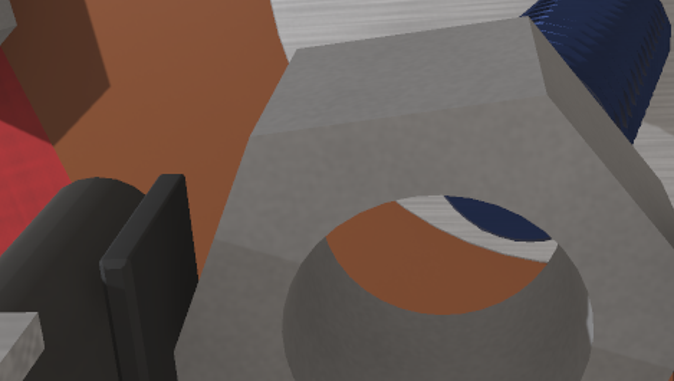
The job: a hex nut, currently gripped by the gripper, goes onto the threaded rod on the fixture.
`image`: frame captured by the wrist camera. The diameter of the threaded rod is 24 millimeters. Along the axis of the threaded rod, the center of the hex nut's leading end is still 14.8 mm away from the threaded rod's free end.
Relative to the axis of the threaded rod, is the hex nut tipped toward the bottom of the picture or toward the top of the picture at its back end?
down
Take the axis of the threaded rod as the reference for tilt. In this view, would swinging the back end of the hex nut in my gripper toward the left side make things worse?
No
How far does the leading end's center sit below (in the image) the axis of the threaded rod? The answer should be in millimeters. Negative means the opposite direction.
1.0
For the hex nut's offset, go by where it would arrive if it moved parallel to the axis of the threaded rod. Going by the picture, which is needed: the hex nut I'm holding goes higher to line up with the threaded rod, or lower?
higher
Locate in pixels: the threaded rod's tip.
(516, 152)
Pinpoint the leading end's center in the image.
(443, 209)
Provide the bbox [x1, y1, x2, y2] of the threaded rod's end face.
[428, 62, 610, 238]
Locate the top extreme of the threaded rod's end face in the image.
(517, 62)
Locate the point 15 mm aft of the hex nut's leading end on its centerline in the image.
(439, 295)
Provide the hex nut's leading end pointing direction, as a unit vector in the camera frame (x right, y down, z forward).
[-0.02, -0.31, 0.95]
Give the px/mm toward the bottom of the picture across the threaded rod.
8.1
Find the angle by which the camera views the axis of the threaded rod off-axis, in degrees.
26.1
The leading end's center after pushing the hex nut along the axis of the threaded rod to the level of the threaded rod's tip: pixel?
(485, 157)
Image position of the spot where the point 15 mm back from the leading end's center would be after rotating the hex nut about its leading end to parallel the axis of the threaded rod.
(385, 282)
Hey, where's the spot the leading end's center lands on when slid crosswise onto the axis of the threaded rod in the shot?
(478, 205)
